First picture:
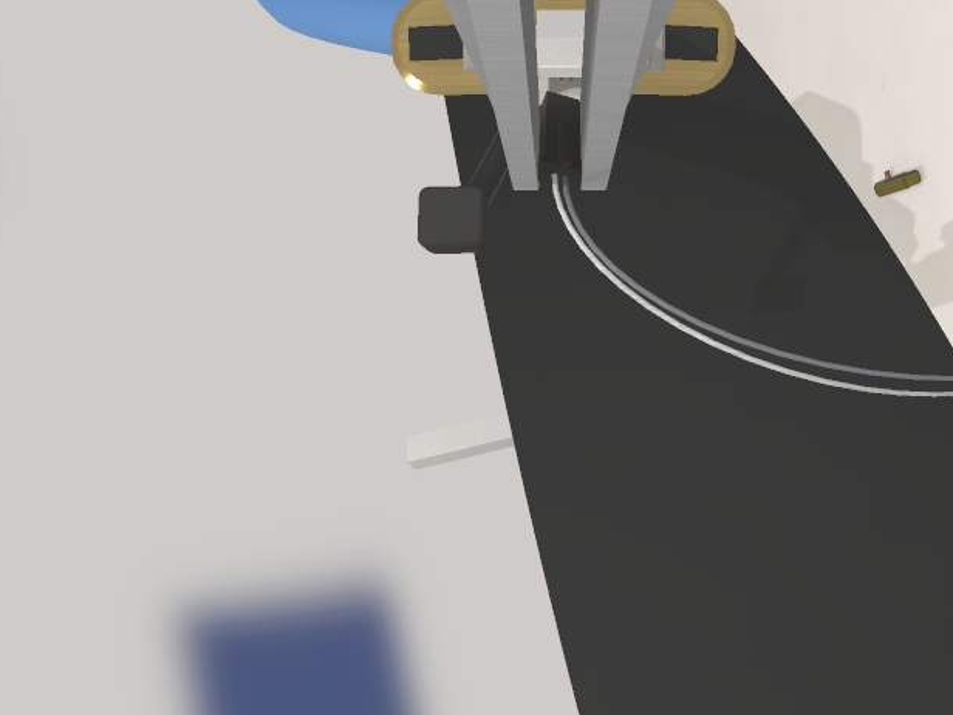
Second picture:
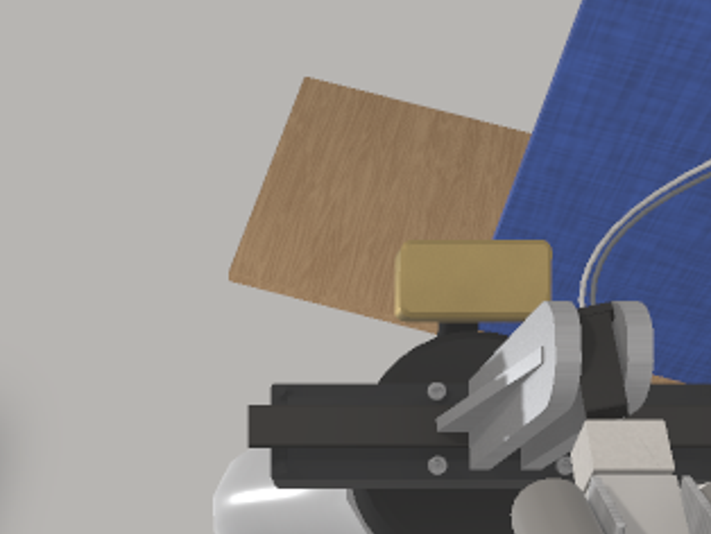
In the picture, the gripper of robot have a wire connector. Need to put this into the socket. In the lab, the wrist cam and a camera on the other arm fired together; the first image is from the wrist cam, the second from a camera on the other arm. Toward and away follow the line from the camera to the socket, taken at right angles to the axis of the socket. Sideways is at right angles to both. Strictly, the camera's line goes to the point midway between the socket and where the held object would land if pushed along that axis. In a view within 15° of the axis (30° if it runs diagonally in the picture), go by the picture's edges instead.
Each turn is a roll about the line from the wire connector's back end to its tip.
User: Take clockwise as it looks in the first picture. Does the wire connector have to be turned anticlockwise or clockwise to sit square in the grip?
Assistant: Anticlockwise
